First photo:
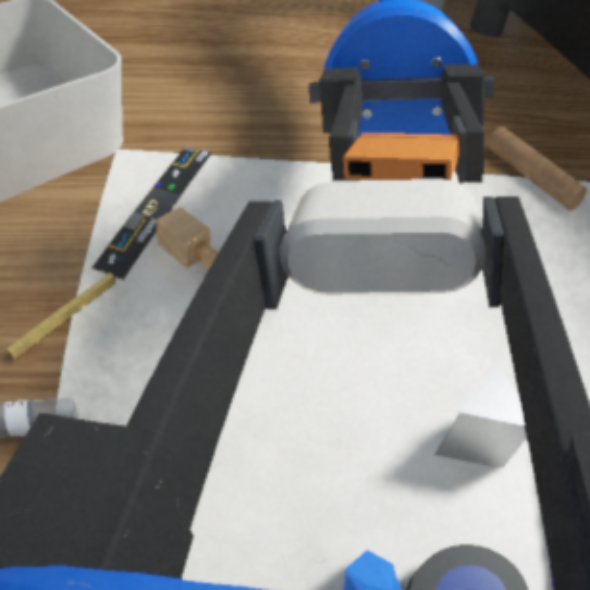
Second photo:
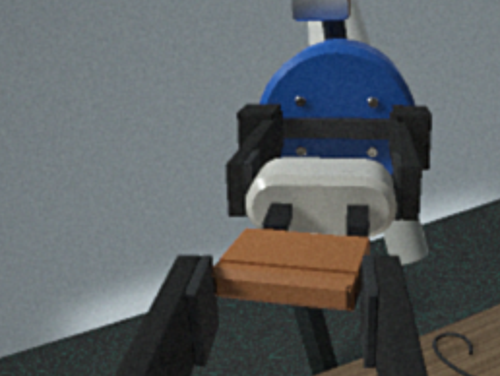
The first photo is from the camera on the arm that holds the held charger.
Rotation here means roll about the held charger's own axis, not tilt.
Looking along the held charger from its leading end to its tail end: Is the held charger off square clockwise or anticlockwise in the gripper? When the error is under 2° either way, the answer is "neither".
neither
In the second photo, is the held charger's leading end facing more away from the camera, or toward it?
toward
